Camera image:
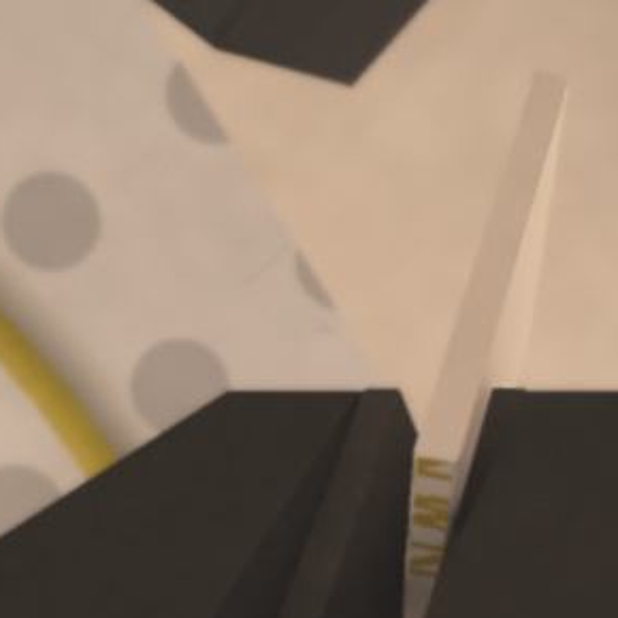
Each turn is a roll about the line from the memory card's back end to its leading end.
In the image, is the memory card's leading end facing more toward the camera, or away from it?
Away
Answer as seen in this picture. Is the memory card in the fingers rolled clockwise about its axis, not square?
Yes
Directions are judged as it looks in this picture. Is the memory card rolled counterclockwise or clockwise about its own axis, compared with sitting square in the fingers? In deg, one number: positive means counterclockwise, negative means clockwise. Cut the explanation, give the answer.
-17.7
